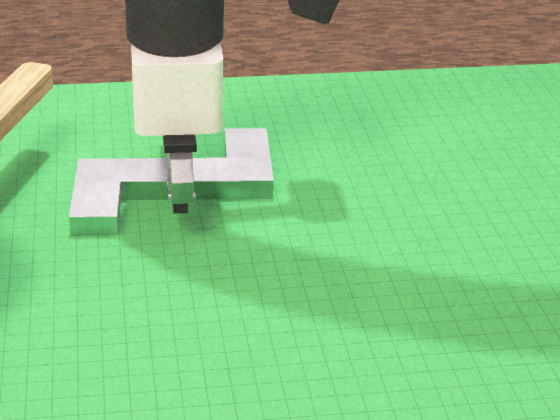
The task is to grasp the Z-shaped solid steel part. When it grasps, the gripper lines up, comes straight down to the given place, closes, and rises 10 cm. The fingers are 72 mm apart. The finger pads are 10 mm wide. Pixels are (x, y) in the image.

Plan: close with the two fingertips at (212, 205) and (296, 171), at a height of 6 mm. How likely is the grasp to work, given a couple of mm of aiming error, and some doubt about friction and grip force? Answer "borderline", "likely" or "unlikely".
unlikely
